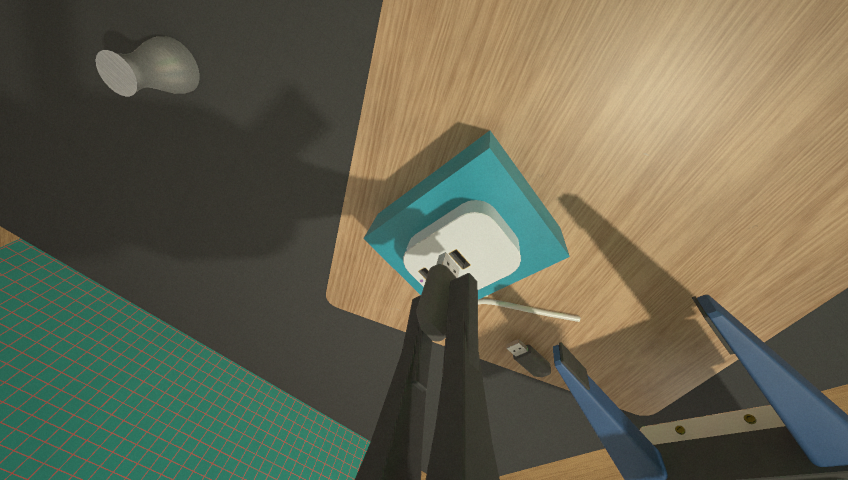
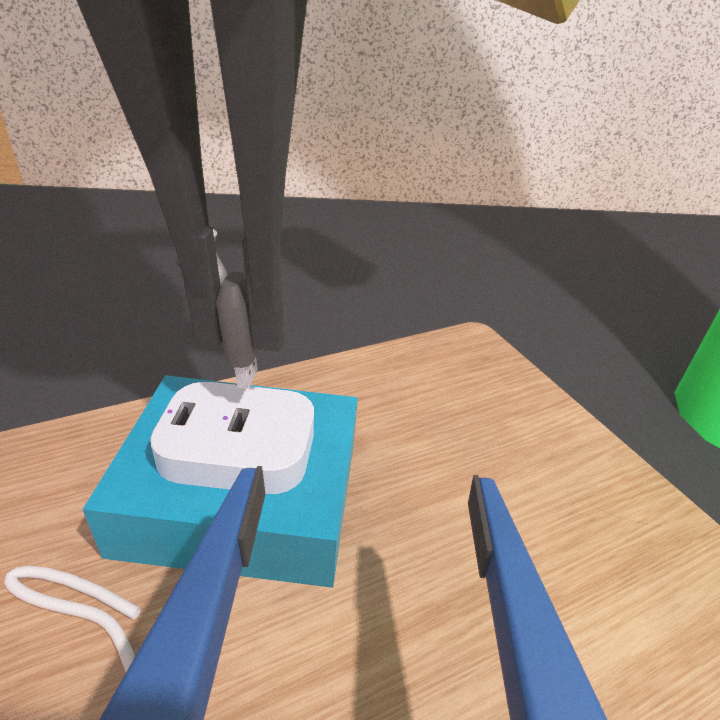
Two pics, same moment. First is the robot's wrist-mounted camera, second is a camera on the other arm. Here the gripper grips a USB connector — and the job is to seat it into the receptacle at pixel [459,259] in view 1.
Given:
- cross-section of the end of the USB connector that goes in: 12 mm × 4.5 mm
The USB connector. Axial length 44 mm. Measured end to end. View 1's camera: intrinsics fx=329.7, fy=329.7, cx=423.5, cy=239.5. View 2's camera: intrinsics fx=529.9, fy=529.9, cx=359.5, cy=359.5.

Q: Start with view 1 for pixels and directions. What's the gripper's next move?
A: Tilt the USB connector's tail end 2° to the right and 2° toward the viewer, pivoting on its tip. Roll it 3° anticlockwise, as seen from its tail end. Shift the USB connector 0.0050 m to the right and 0.0079 m away from the viewer. Then push it straight in.
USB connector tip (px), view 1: (449, 261)
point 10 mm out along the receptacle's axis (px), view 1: (458, 271)
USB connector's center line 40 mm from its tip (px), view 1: (434, 324)
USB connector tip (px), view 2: (247, 378)
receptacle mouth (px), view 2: (238, 419)
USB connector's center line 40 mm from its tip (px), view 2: (234, 289)
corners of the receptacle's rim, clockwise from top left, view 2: (236, 408), (249, 409), (241, 432), (227, 430)
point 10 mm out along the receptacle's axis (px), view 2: (237, 400)
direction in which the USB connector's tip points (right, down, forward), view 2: [-0.01, 0.80, 0.60]
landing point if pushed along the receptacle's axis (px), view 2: (249, 405)
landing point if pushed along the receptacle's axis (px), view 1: (452, 246)
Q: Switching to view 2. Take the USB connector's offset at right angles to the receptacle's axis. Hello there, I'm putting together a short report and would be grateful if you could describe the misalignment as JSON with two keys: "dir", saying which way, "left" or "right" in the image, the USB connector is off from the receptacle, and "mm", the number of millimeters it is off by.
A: {"dir": "right", "mm": 4.8}
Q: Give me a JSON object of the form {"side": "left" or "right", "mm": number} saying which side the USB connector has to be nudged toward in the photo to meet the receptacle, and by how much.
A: {"side": "left", "mm": 4.8}
